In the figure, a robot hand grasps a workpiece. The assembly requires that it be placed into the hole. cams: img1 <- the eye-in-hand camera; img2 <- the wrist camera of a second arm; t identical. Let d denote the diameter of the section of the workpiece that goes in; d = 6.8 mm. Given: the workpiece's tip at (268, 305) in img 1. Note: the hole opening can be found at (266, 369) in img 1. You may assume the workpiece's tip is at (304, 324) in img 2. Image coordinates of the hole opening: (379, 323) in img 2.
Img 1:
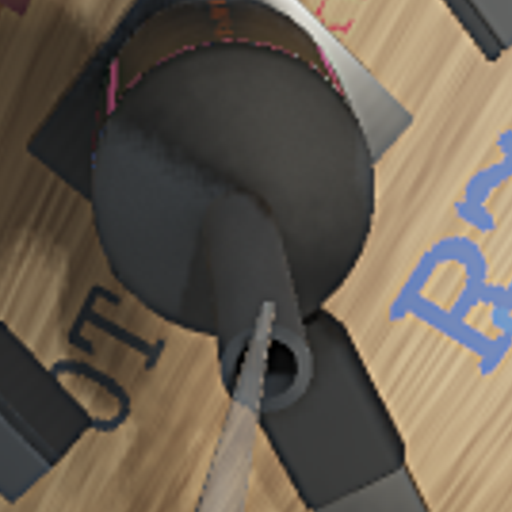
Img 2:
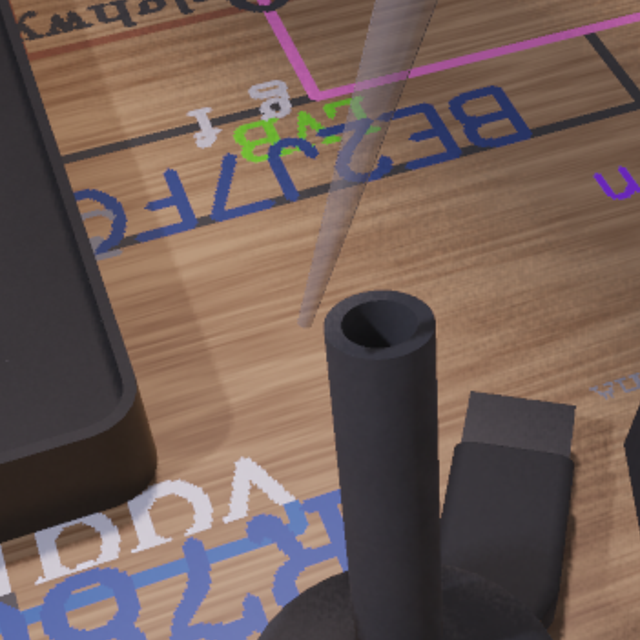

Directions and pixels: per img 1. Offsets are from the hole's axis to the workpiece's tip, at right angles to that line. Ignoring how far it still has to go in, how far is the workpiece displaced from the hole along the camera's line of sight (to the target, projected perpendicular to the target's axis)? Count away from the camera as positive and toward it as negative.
-11.0 mm
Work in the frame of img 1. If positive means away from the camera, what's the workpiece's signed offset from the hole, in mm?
-11.0 mm
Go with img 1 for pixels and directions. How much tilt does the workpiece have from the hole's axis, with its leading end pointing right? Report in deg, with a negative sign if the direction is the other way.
15.3
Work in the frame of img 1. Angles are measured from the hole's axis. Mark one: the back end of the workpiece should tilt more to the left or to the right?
right
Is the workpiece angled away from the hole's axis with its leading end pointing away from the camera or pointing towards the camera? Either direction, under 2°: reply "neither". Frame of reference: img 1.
towards
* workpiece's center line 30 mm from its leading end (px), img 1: (227, 480)
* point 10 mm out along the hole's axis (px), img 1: (272, 403)
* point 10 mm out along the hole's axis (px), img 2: (374, 244)
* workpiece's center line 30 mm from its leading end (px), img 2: (395, 33)
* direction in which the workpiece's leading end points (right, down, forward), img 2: [-0.30, 0.73, 0.61]
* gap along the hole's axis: 7.1 mm
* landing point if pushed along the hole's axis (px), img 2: (310, 380)
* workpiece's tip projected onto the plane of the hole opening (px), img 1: (263, 283)
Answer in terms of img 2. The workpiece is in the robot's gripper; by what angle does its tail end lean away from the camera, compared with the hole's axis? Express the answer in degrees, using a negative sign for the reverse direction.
1.7
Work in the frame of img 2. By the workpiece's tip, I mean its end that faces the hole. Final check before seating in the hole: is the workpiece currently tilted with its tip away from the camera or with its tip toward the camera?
It is tilted with its tip 1.7° toward the camera.
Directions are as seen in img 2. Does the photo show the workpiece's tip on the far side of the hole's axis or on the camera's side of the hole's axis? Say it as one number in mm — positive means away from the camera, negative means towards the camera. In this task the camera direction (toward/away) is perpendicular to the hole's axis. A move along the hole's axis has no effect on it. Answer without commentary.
-8.2
